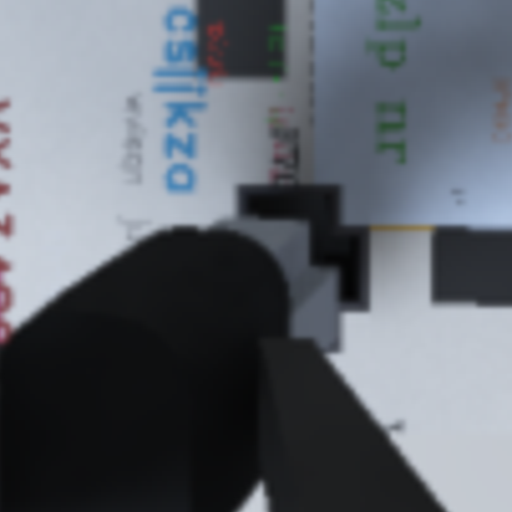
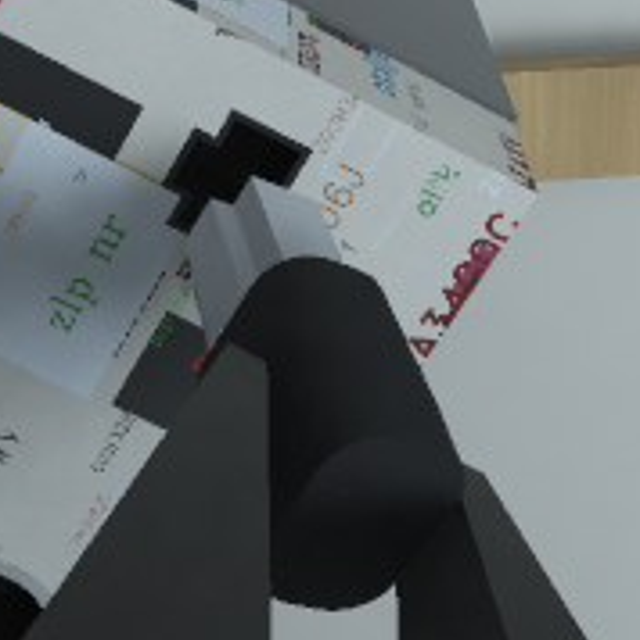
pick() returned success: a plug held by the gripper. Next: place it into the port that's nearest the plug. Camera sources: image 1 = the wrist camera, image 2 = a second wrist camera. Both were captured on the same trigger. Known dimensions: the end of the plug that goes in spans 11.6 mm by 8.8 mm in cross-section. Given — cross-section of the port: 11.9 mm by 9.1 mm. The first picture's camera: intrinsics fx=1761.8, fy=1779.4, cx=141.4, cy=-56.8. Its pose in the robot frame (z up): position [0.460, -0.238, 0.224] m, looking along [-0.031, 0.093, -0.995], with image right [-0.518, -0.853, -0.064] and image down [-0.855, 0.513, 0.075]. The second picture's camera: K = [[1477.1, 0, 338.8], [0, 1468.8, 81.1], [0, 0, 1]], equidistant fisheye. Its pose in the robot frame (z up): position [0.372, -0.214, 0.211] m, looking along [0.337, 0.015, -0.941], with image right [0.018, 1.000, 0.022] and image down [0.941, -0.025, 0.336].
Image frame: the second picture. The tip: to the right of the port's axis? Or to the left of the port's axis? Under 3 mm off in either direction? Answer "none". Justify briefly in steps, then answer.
Tip at (251, 238), port at (238, 187)
Gap along the axis ≈ 8.8 mm
Pushed straight in, it lands at (254, 197)
Its miss has a component of 17.1 px to the right
Scale that way ≈ 10.73 px/mm
Offset = 17.1 / 10.73 = 1.6 mm
Answer: none
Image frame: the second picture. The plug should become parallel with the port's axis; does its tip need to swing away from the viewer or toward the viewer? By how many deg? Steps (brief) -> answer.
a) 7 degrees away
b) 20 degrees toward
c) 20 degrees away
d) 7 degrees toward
Tip at (251, 238)
30 mm back along its center line: (335, 465)
If it were straight, that would be at (238, 423)
The difference has a component of 42.4 px away from the viewer
At about 11.6 px/mm, that's 42.4 / 11.6 = 3.7 mm
Its tail end leans asin(3.7 / 30) = 7° that way, so its tip points toward the viewer
Answer: a
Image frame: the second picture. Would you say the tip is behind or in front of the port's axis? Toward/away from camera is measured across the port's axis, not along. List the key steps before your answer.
The second picture: tip at (251, 238), port at (238, 187)
The first picture: tip at (266, 296), port at (288, 268)
Let g be the gap along the axis, d the offset away from the second picture's camera, and s the offset to the right in the second picture
s ≈ 1.6 mm
In the second picture it looks 4.4 mm out along the axis: 0.41 g + 0.91 d - 0.01 s = 4.4
In the first picture it looks 1.9 mm out along the axis: 0.25 g - 0.91 d + 0.33 s = 1.9
Solving: g = 8.8 mm, d = 0.9 mm
Answer: Behind
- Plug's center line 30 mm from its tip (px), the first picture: (131, 422)
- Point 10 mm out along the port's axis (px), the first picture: (291, 303)
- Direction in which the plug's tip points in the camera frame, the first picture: [0.33, -0.06, 0.94]
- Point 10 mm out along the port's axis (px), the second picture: (233, 233)
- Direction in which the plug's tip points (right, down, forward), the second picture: [-0.25, -0.46, 0.85]
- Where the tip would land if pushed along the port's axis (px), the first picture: (265, 265)
